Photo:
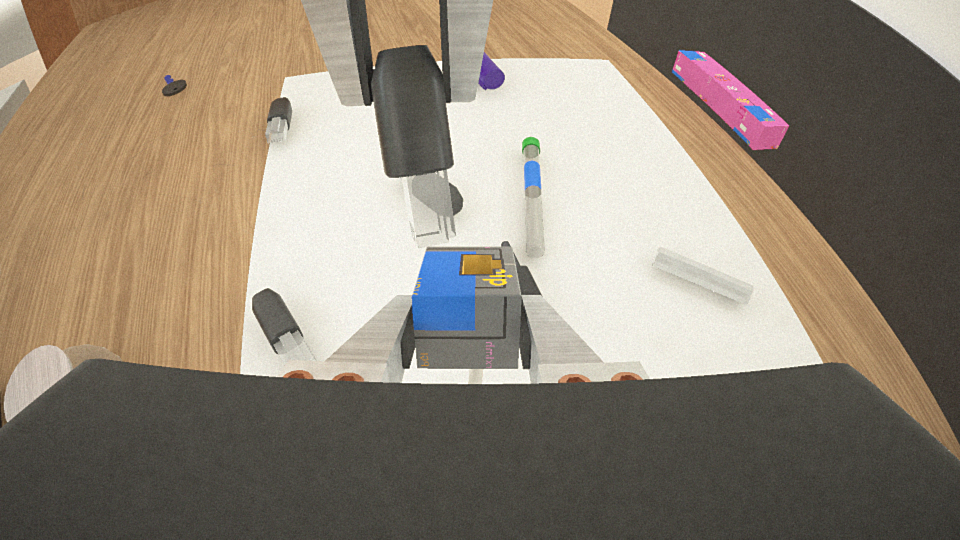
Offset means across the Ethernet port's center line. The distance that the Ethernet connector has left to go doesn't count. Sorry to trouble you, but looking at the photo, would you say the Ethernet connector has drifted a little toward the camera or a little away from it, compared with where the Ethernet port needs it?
toward
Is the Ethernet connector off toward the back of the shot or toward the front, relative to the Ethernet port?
Toward the front
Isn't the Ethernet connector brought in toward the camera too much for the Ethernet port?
Yes
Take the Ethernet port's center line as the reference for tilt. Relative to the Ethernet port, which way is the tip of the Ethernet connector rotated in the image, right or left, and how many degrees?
Right, 7 degrees
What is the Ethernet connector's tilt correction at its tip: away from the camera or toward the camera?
The tip needs 4° away from the camera.
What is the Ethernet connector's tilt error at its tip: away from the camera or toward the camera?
The tip is off by 4° toward the camera.
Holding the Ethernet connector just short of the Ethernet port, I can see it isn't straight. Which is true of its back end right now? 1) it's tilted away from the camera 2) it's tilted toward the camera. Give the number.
1
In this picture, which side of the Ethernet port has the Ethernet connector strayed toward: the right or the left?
It has strayed toward the left.
